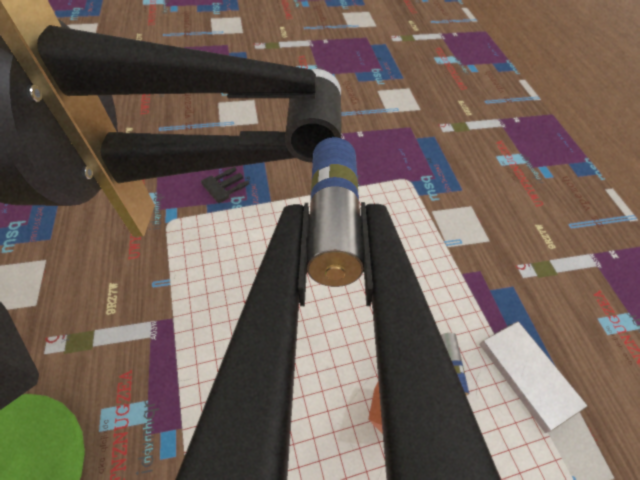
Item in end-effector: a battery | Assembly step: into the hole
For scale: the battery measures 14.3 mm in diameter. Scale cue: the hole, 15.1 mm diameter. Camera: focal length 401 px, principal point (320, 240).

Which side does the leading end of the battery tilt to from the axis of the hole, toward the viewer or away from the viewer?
Away
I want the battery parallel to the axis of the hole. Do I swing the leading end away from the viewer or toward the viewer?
Toward
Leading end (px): (334, 155)
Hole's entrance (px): (313, 141)
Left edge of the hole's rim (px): (290, 141)
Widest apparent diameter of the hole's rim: 45 px
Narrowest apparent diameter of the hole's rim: 35 px
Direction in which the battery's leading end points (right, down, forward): [0.02, -0.71, 0.70]
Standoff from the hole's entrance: 4.5 mm
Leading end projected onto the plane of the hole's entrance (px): (334, 146)
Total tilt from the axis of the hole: 9°
